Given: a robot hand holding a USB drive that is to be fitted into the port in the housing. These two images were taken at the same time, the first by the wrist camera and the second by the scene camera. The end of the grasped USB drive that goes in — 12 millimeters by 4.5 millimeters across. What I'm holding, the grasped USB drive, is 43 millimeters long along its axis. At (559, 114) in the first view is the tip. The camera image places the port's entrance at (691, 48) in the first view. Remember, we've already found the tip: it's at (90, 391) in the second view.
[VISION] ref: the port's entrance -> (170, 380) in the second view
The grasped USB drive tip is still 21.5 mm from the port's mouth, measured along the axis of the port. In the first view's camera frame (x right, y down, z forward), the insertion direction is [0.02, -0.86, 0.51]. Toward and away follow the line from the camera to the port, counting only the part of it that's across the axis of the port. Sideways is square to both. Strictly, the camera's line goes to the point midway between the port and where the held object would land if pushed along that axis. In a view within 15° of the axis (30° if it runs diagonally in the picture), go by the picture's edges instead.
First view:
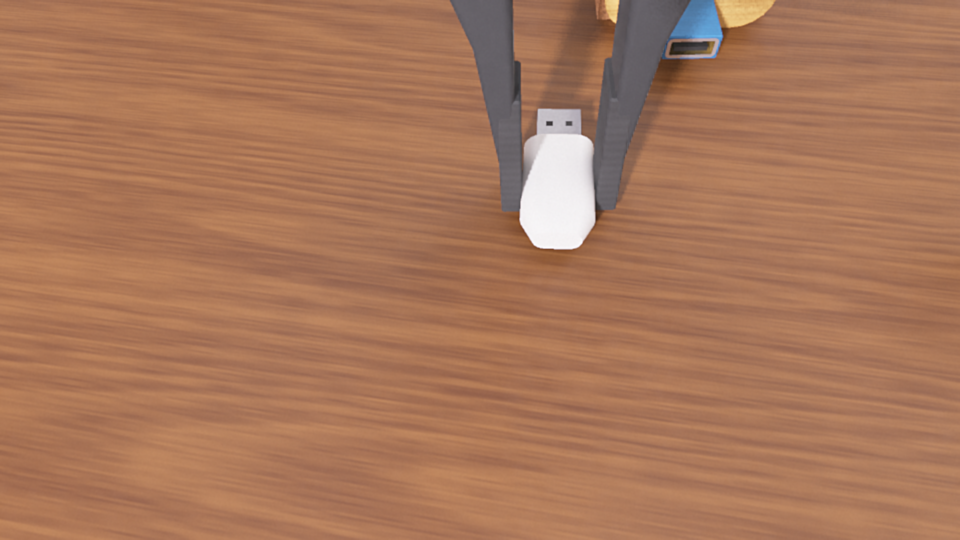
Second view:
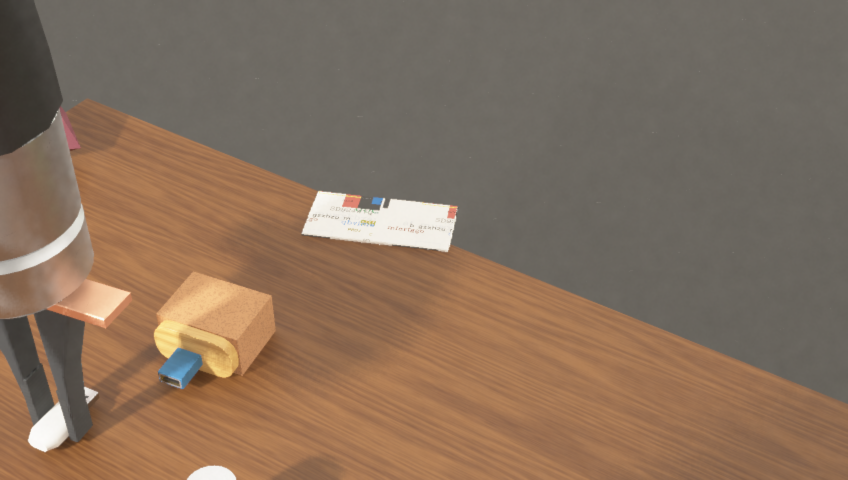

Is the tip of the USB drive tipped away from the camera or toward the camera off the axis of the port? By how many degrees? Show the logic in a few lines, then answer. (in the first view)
Tip at (559, 114)
30 mm back along its center line: (557, 198)
If it were straight, that would be at (563, 201)
The difference has a component of 3.0 px toward the camera
At about 2.4 px/mm, that's 3.0 / 2.4 = 1.2 mm
Its tail end leans asin(1.2 / 30) = 2° that way, so its tip points away from the camera
Answer: 2° away
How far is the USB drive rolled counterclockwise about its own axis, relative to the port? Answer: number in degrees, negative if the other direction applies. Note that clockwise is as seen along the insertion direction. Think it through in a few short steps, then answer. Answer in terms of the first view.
Across its tip, its midline runs from (537, 114) to (580, 114)
Matched to the port, that would run from (537, 114) to (580, 115)
So it's rolled about 1° counterclockwise
Answer: +1
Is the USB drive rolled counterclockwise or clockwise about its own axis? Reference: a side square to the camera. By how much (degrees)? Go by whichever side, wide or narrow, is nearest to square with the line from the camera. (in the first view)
2° clockwise
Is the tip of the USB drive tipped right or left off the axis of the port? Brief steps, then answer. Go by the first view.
Tip at (559, 114)
30 mm back along its center line: (557, 198)
If it were straight, that would be at (563, 201)
The difference has a component of 5.0 px left
At about 3.93 px/mm, that's 5.0 / 3.93 = 1.3 mm
Its tail end leans asin(1.3 / 30) = 2° that way, so its tip points right
Answer: right
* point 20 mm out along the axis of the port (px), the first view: (702, 98)
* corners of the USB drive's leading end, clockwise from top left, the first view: (537, 108), (581, 108), (580, 120), (537, 120)
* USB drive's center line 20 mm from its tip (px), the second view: (66, 415)
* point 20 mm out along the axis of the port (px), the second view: (149, 406)
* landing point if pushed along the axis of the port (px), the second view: (113, 365)
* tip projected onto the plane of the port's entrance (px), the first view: (556, 61)
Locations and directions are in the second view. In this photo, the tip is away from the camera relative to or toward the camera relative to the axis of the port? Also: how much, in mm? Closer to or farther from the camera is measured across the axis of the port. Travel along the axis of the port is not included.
24.6 mm away
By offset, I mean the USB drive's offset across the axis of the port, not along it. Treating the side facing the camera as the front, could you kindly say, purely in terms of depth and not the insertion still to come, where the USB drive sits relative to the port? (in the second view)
Behind it
